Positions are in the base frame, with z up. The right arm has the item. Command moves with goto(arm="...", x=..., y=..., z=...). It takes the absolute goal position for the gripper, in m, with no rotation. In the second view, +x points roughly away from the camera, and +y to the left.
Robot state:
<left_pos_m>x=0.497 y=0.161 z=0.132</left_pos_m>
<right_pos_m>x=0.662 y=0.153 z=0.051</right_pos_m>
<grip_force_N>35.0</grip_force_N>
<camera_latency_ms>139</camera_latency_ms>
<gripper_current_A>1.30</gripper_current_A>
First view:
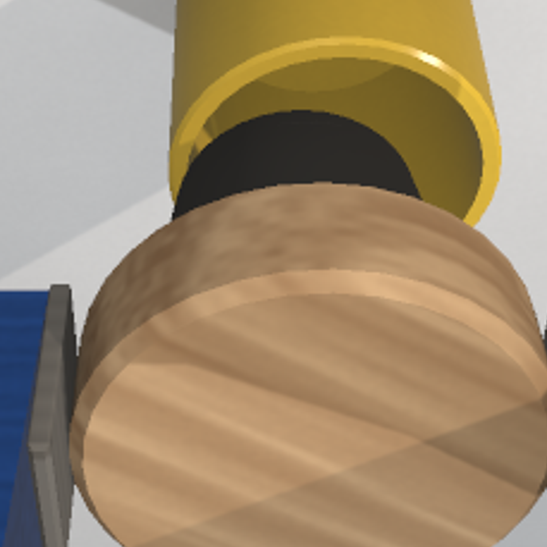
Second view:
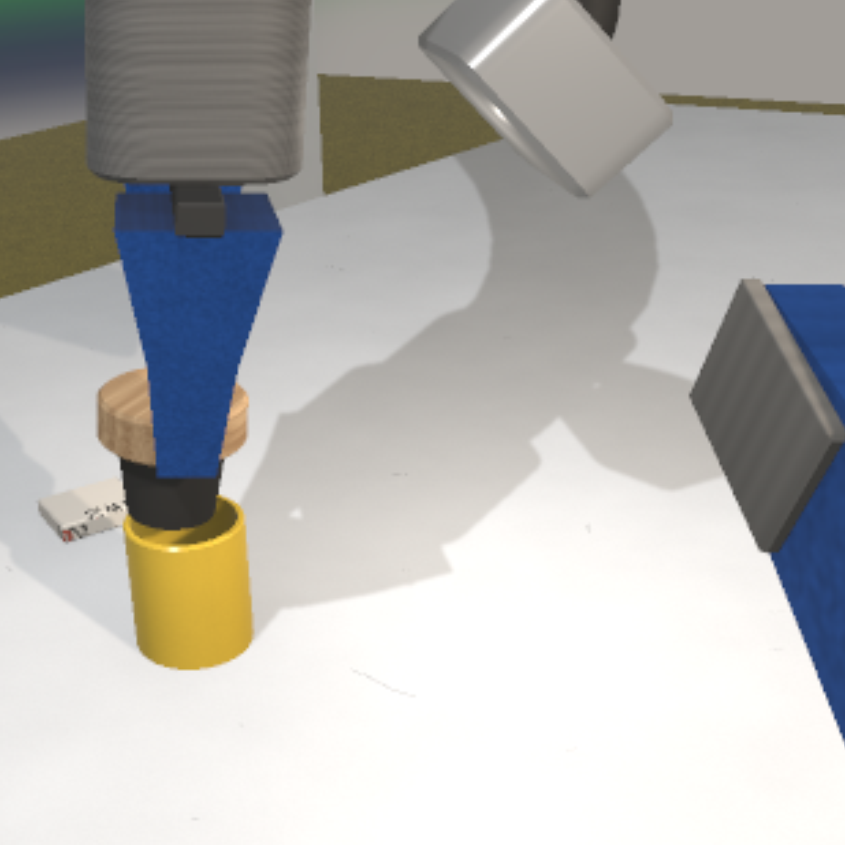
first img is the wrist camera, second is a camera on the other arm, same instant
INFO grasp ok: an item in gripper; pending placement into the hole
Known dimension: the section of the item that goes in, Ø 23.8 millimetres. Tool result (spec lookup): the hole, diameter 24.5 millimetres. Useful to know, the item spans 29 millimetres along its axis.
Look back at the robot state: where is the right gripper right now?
x=0.662 y=0.153 z=0.051
